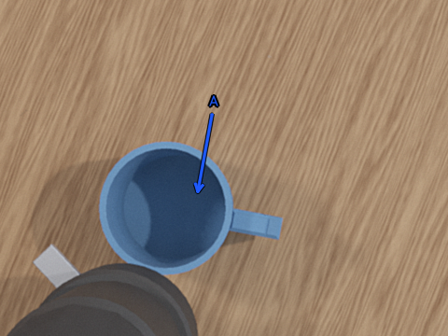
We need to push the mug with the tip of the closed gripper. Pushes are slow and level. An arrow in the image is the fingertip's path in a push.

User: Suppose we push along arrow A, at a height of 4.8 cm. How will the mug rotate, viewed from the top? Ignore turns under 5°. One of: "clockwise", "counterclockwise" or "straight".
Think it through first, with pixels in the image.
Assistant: The push goes from (212, 114) to (197, 191).
In the image, it goes mostly down.
The center of mass is at (182, 209).
The push's line passes right of the center of mass.
Pushing down, right of the center of mass, turns it clockwise.
Answer: clockwise
